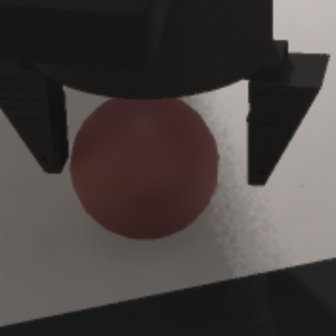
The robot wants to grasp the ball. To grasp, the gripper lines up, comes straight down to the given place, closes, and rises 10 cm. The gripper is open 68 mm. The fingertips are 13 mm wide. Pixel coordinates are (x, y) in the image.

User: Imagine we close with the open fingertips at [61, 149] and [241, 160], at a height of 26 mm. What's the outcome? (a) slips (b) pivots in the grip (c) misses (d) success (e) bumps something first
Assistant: d
